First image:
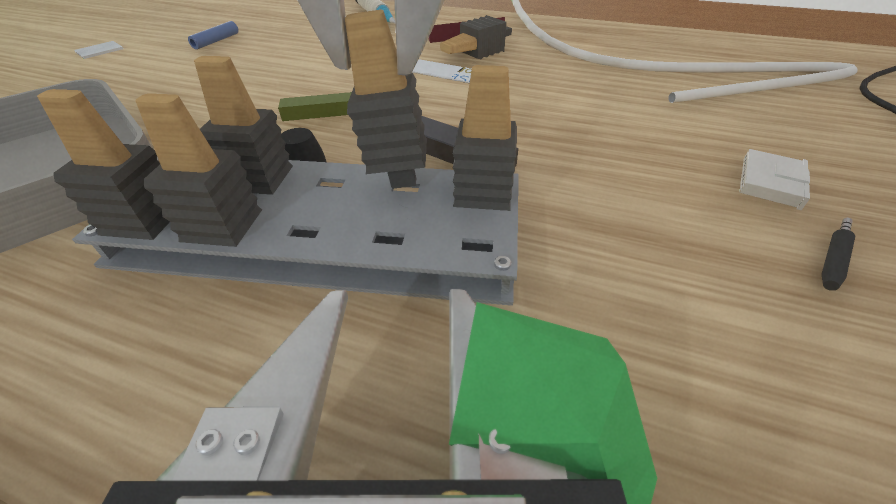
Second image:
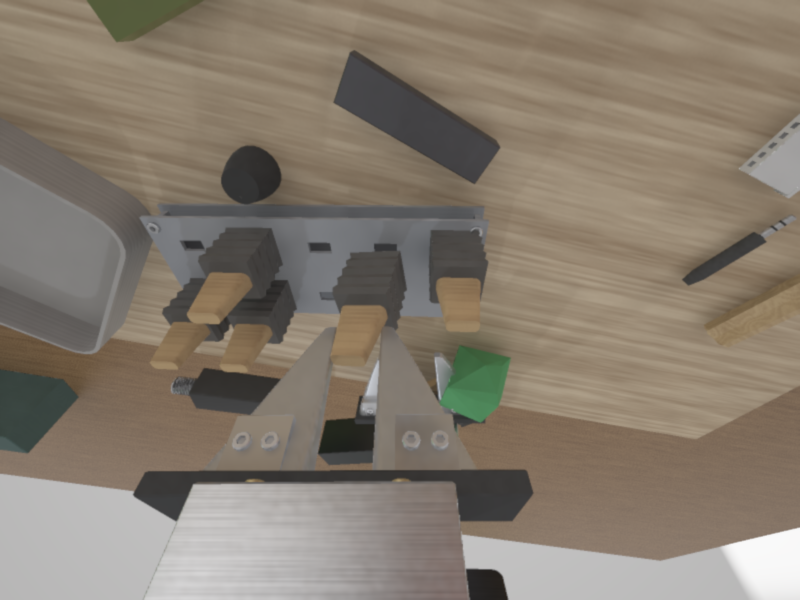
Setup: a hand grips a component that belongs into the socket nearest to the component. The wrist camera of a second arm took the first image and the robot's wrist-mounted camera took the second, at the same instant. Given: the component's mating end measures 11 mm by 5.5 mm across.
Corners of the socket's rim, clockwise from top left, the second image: (373, 243), (397, 243), (397, 254), (374, 254)
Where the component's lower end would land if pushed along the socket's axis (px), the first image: (404, 189)
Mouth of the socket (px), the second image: (385, 249)
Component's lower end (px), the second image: (385, 255)
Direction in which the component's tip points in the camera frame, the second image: [0.17, -0.66, 0.73]
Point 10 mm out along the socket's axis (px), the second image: (383, 259)
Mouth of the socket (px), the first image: (405, 187)
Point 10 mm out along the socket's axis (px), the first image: (403, 169)

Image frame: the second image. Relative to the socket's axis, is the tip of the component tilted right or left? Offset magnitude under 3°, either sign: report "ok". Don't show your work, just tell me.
Right

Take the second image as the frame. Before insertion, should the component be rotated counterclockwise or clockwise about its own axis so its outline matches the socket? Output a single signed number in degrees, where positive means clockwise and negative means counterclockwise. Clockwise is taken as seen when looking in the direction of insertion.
8

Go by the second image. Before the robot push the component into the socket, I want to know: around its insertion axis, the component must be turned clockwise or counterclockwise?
Clockwise
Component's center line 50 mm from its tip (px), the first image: (377, 72)
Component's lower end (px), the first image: (404, 184)

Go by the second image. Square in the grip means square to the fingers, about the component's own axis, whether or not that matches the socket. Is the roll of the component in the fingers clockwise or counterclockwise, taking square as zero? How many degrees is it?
Counterclockwise, 8°
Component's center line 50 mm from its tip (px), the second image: (361, 323)
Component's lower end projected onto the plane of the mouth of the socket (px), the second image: (385, 251)
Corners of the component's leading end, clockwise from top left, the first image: (393, 182), (416, 179), (415, 186), (392, 188)

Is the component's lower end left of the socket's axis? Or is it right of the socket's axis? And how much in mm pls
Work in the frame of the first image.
Left, 0.4 mm
